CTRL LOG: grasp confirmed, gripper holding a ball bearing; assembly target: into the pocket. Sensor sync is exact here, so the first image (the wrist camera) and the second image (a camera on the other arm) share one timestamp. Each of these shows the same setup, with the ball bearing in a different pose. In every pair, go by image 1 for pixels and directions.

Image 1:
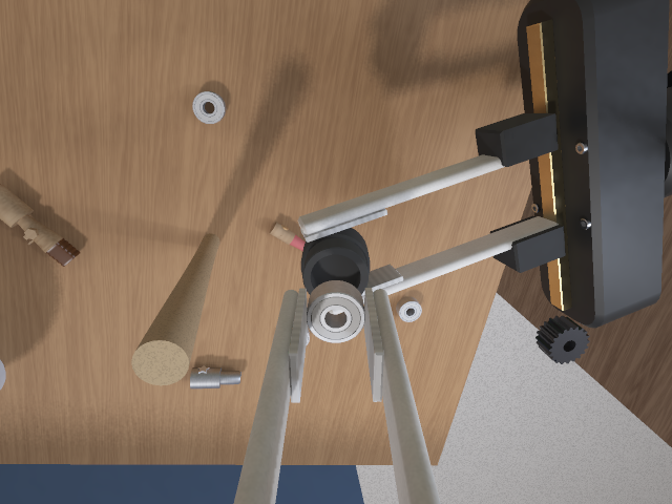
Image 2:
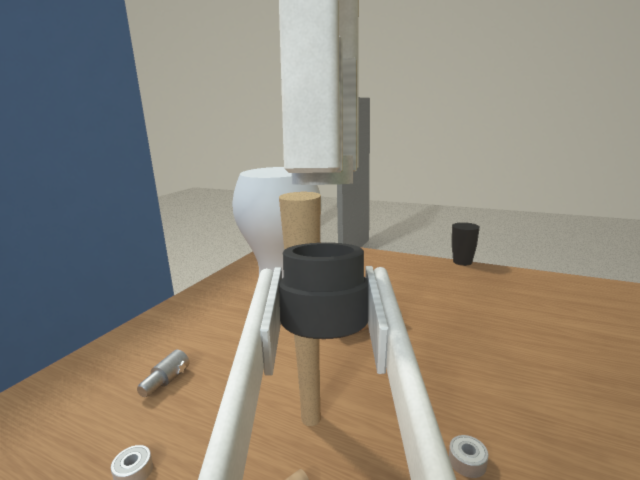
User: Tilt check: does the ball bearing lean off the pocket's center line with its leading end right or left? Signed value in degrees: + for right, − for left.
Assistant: 0
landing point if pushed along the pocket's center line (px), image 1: [335, 277]
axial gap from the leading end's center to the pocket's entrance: 21 mm

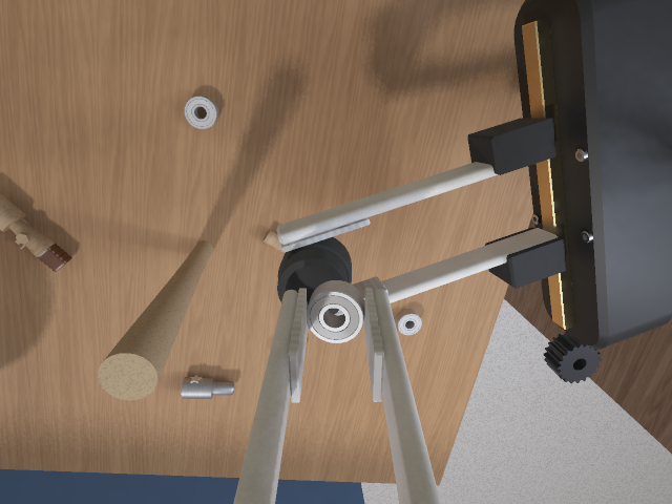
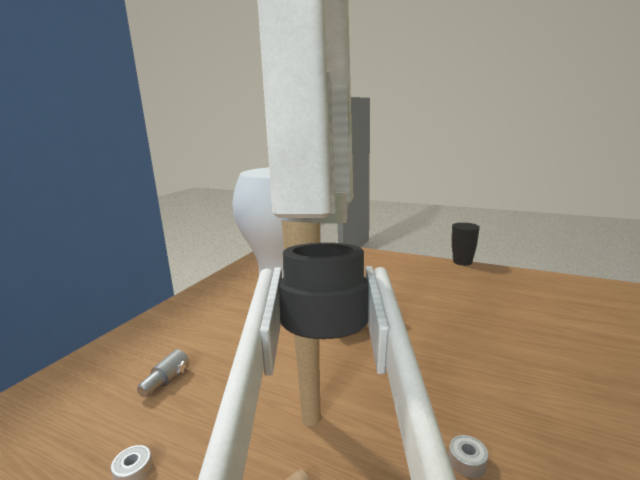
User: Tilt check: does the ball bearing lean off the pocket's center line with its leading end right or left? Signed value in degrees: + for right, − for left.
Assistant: 5
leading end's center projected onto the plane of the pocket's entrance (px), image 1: [338, 291]
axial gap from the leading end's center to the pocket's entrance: 11 mm

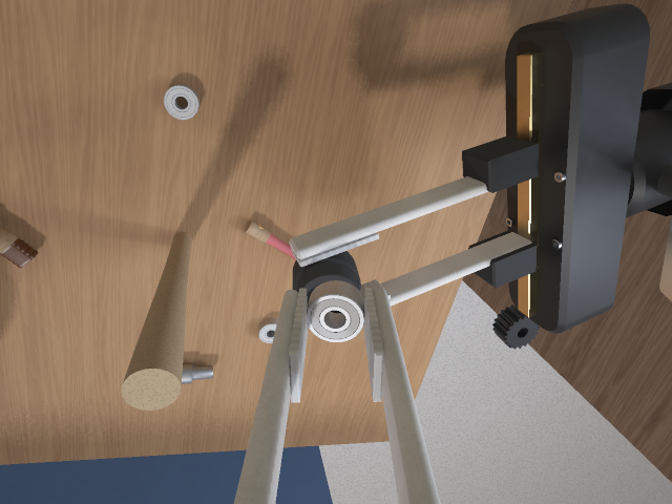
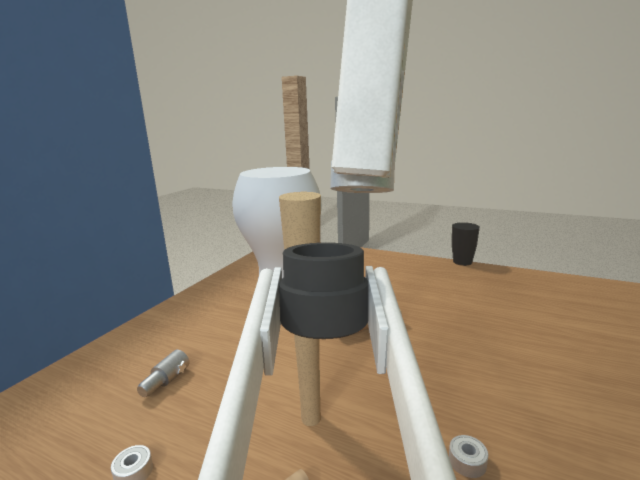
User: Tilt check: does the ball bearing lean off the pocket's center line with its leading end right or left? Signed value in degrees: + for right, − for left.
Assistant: 10
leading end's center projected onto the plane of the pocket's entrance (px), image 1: [331, 275]
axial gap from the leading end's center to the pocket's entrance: 19 mm
